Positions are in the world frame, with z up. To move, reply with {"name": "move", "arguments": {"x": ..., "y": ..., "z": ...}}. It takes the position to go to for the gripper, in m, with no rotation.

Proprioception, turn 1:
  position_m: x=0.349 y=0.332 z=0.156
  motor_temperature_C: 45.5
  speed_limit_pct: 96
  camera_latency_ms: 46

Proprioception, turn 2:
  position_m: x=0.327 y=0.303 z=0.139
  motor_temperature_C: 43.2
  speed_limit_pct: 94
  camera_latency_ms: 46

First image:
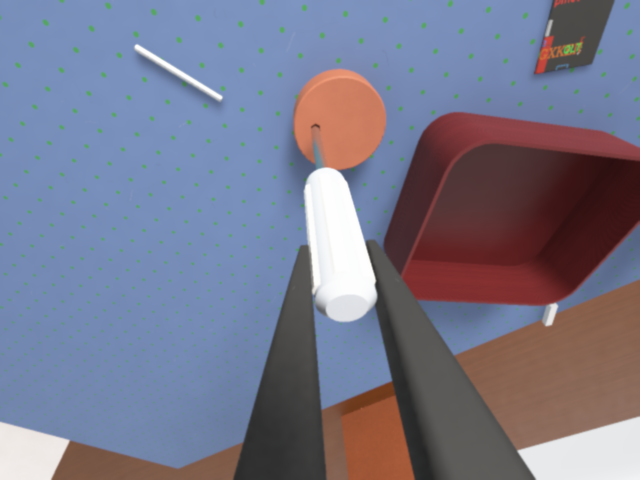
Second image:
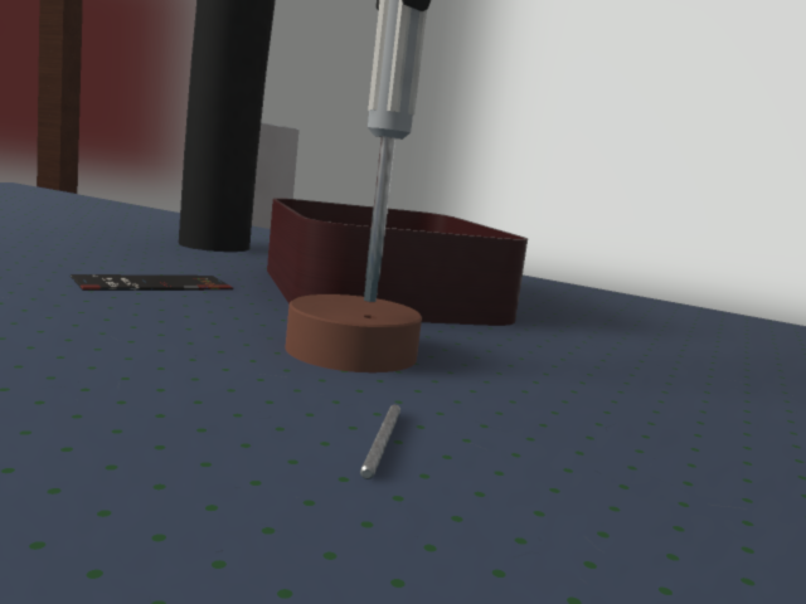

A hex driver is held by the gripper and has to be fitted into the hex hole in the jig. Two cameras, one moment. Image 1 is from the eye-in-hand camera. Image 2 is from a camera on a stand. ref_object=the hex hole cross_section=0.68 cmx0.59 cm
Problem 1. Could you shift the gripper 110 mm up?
{"name": "move", "arguments": {"x": 0.327, "y": 0.303, "z": 0.249}}
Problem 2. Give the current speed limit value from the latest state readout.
94%
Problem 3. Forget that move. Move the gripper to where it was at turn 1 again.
{"name": "move", "arguments": {"x": 0.349, "y": 0.332, "z": 0.156}}
